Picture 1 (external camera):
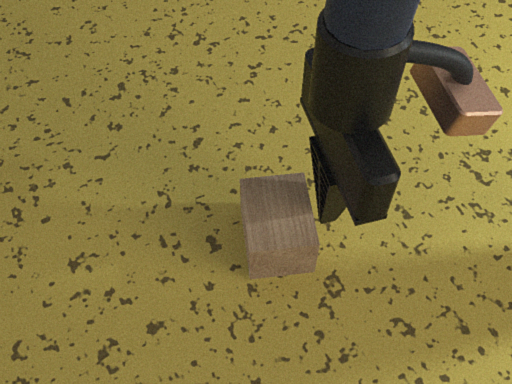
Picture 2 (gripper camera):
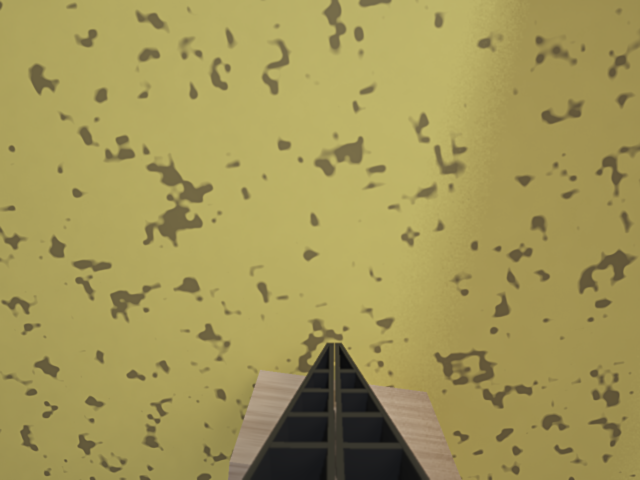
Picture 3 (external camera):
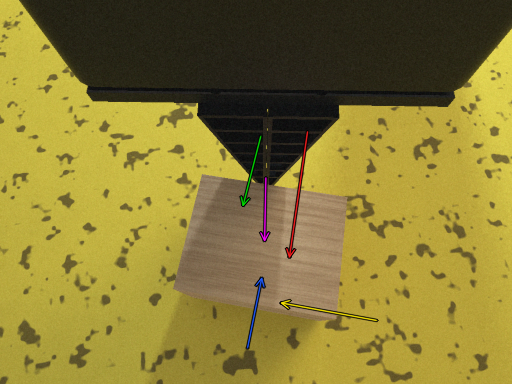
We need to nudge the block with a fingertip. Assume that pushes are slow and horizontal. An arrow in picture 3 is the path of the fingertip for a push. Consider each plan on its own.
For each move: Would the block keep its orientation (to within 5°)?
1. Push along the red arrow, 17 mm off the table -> No.
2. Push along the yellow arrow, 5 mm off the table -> No.
